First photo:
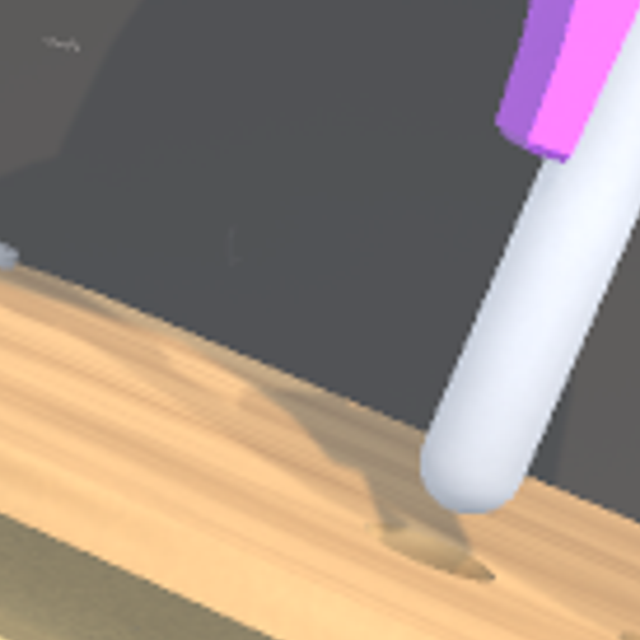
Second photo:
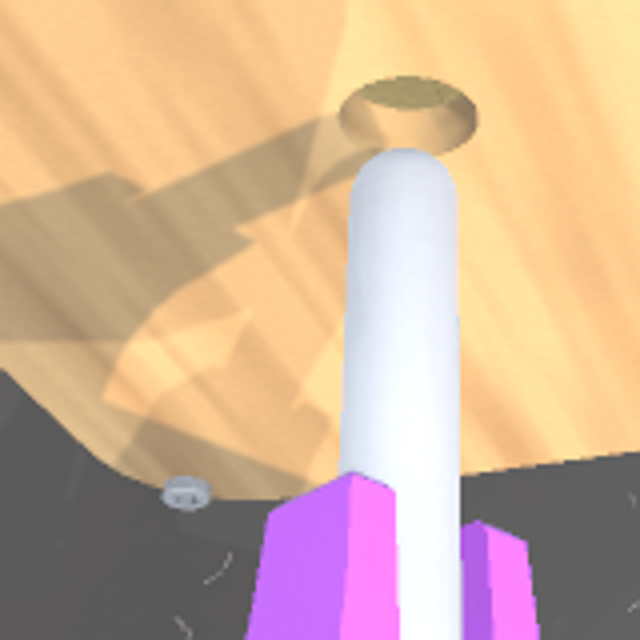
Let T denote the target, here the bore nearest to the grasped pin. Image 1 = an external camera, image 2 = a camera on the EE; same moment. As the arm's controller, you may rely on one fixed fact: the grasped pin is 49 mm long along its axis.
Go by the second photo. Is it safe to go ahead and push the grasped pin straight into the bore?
Yes. It's lined up and straight, so push it straight in.
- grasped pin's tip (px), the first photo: (452, 509)
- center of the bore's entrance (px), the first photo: (429, 551)
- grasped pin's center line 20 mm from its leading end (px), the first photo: (565, 245)
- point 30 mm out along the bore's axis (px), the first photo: (599, 154)
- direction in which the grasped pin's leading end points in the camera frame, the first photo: [-0.32, 0.91, 0.27]
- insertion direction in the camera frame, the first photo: [-0.32, 0.91, 0.28]
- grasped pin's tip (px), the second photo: (404, 157)
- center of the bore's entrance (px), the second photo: (408, 119)
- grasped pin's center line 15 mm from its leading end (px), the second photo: (401, 356)
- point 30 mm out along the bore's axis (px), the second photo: (403, 537)
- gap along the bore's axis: 3.4 mm
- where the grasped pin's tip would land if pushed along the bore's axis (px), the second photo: (405, 117)
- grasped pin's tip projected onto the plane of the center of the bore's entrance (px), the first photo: (433, 553)
